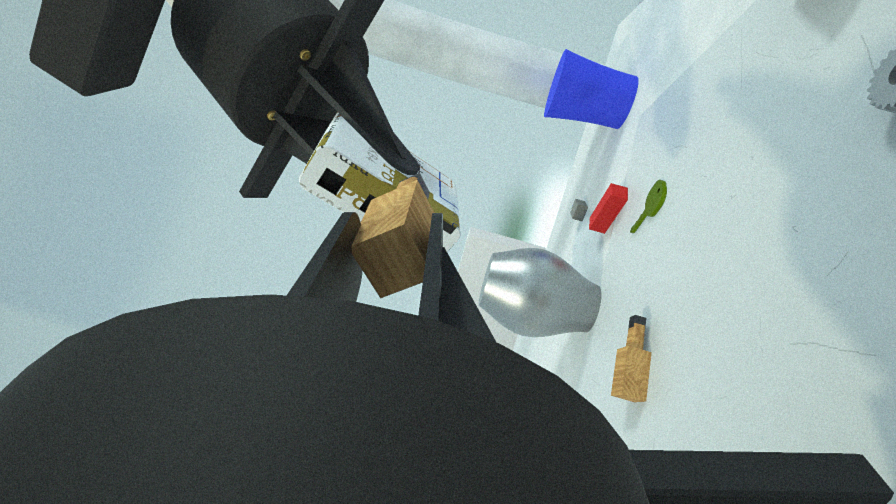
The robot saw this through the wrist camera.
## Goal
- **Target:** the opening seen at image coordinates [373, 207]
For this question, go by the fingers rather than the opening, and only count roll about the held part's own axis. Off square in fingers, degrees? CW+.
-25°
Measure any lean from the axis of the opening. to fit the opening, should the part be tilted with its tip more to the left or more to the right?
left
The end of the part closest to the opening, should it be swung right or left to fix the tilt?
It should be swung left.
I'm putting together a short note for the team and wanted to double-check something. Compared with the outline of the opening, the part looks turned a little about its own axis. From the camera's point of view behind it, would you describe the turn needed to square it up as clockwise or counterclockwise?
Counterclockwise
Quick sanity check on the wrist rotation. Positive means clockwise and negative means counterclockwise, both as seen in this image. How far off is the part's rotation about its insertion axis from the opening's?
28°
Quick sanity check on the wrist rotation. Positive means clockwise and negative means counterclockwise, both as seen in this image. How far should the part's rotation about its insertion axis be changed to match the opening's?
-28°
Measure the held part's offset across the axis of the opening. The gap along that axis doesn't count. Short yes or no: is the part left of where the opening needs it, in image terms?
No
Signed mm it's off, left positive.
-13.8 mm
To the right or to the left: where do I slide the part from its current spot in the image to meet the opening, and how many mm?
To the left, 13.8 mm
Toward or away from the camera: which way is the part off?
Toward the camera
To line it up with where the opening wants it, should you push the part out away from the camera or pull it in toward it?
Push out
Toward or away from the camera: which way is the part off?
Toward the camera
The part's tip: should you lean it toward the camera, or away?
toward
